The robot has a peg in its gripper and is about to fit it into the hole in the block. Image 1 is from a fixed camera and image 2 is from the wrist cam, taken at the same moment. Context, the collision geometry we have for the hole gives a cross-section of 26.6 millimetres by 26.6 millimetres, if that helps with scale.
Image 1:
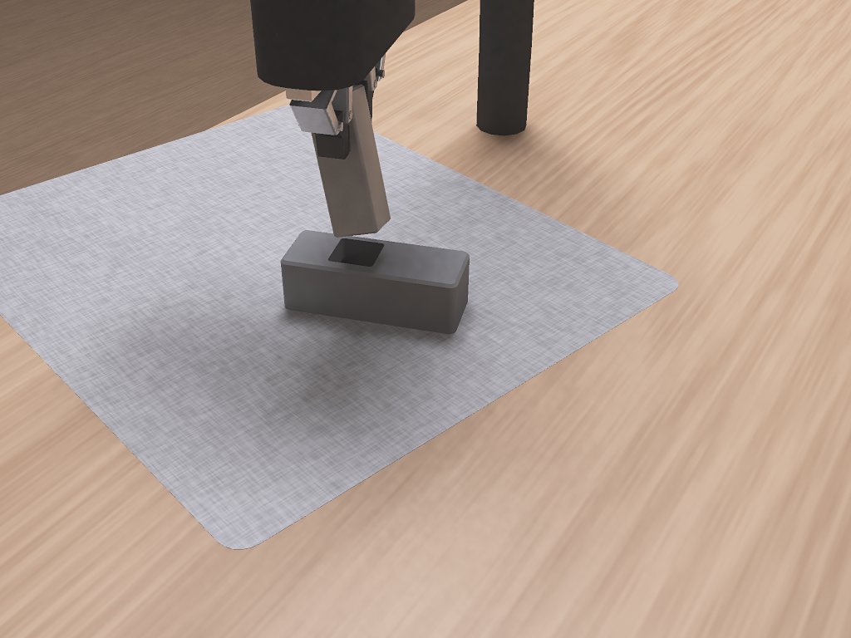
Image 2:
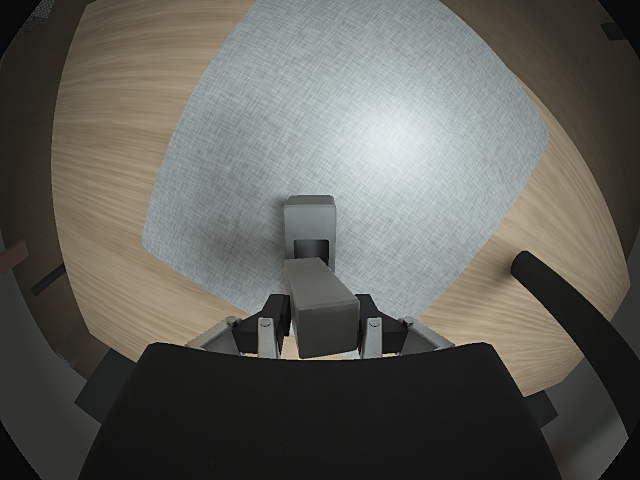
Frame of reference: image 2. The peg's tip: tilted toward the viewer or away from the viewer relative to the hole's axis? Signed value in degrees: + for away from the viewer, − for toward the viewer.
16
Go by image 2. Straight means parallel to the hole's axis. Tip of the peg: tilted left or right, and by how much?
Left by 11°
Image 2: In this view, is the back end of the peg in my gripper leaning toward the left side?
No
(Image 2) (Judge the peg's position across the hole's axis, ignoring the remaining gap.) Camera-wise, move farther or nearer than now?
Nearer
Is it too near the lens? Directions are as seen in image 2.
No
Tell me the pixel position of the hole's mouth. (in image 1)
(356, 252)
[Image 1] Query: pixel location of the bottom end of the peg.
(363, 229)
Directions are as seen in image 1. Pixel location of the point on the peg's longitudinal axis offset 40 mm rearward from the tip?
(348, 158)
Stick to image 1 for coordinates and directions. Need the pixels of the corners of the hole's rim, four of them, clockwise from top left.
(341, 237), (385, 243), (372, 267), (326, 260)
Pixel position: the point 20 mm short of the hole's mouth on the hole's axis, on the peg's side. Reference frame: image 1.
(355, 221)
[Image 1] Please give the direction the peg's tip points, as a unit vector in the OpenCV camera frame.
[0.18, 0.93, 0.33]
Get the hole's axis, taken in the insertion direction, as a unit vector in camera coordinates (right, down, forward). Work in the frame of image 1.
[-0.01, 0.82, 0.58]
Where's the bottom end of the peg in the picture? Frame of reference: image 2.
(302, 275)
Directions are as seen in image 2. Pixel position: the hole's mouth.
(311, 255)
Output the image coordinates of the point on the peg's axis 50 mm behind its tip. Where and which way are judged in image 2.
(316, 305)
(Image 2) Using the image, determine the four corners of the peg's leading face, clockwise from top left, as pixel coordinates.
(285, 260), (318, 258), (319, 289), (287, 292)
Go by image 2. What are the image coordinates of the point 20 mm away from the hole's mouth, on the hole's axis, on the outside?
(310, 268)
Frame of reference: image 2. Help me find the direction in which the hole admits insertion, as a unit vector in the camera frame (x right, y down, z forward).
[0.00, -0.41, 0.91]
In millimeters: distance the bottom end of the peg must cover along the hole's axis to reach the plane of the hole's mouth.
19.0 mm
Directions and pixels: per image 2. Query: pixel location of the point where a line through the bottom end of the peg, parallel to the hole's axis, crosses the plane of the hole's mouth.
(304, 262)
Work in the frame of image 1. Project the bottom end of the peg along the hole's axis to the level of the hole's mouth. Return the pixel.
(364, 258)
